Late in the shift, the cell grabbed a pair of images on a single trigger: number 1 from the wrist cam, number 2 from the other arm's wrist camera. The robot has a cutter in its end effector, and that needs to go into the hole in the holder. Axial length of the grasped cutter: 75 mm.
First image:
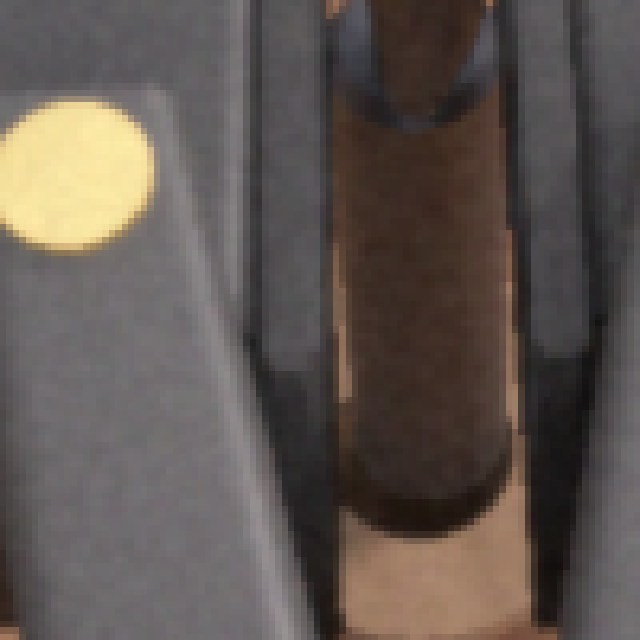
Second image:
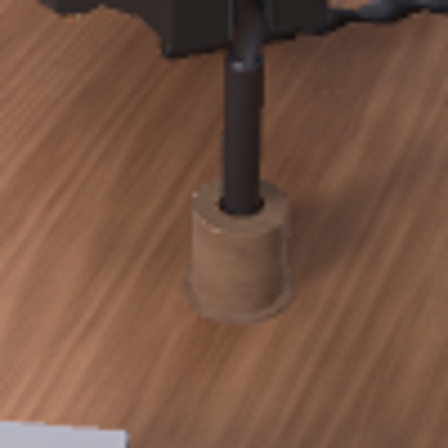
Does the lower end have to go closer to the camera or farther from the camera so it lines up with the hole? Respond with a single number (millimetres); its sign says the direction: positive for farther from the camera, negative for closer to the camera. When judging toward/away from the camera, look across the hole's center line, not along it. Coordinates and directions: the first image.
-1

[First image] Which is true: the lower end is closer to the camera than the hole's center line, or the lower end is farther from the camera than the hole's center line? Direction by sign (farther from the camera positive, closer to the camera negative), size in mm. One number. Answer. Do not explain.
1

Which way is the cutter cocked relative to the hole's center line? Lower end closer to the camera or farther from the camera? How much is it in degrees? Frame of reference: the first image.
closer, 0.1°

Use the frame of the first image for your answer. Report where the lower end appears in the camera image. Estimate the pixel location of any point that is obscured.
(429, 433)

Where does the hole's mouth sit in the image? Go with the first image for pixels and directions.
(420, 448)

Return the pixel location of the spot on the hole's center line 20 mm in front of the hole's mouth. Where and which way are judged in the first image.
(407, 234)

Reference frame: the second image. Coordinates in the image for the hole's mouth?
(241, 203)

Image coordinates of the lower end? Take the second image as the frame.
(240, 205)

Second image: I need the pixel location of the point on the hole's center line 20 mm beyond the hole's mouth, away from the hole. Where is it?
(244, 117)

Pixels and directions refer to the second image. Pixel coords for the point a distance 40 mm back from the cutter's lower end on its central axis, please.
(245, 24)

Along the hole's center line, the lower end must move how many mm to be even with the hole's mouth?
0 mm

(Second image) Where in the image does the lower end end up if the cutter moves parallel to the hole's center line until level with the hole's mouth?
(240, 206)

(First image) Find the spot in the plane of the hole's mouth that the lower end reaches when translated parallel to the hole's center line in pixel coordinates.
(430, 434)

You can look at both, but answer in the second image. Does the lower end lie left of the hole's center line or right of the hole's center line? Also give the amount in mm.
0 mm

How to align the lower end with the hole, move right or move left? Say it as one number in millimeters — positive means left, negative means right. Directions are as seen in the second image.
0
